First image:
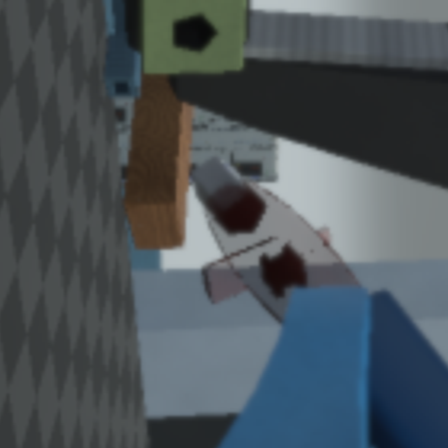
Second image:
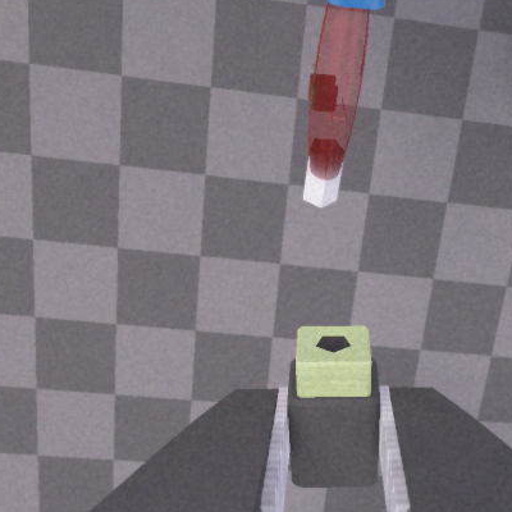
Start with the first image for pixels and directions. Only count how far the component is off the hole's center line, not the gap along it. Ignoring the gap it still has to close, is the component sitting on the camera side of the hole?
No
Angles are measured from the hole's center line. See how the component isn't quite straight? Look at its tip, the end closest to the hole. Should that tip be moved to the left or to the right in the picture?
Right
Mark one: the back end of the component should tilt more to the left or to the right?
left
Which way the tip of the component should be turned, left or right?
It should be turned to the right.
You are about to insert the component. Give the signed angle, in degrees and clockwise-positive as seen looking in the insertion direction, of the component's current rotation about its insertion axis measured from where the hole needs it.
-8°
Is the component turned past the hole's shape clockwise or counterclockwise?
counterclockwise
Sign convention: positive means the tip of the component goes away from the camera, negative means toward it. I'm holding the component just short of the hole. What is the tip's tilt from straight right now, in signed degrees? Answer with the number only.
6
